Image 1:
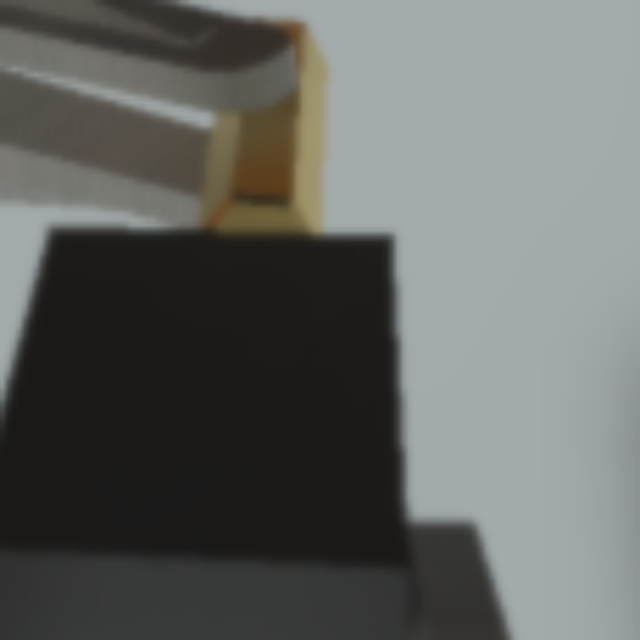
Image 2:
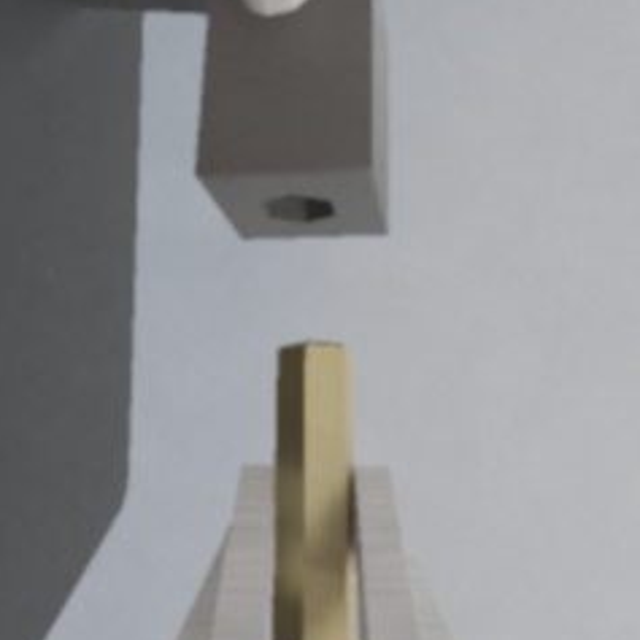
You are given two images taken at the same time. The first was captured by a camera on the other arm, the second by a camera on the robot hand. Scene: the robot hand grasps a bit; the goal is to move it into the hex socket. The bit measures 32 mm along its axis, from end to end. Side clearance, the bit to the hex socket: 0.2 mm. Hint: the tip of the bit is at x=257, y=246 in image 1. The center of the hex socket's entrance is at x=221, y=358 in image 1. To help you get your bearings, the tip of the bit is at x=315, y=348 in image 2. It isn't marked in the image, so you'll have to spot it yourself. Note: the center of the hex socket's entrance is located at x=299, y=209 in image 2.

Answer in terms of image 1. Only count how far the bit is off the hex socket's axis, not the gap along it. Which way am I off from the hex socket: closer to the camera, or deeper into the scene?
Deeper into the scene.

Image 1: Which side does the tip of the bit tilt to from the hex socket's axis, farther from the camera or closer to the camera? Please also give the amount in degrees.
closer, 1°

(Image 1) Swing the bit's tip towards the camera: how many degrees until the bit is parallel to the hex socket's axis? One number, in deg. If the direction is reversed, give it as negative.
-1

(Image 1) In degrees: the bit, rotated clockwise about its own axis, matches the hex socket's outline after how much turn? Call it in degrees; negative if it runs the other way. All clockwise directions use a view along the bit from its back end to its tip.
4

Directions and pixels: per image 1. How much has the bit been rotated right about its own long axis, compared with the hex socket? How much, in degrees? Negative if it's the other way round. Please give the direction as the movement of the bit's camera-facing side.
4

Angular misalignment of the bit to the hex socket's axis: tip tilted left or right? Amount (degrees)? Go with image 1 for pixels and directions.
left, 1°

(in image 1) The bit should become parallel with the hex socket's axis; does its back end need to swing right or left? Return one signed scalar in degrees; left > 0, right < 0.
1

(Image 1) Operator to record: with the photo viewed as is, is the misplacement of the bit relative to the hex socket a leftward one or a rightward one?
Rightward

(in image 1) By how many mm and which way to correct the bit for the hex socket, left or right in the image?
2 mm left
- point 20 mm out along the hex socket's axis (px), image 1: x=237, y=197
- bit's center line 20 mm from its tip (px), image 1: x=269, y=120
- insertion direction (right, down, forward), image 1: [-0.07, 0.44, -0.90]
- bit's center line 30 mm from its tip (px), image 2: x=314, y=628
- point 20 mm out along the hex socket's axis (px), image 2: x=293, y=371
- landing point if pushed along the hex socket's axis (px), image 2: x=319, y=213
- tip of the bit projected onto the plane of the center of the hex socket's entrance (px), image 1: x=247, y=386

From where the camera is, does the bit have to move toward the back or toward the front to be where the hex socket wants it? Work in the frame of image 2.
front

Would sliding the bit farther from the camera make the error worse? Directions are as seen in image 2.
Yes
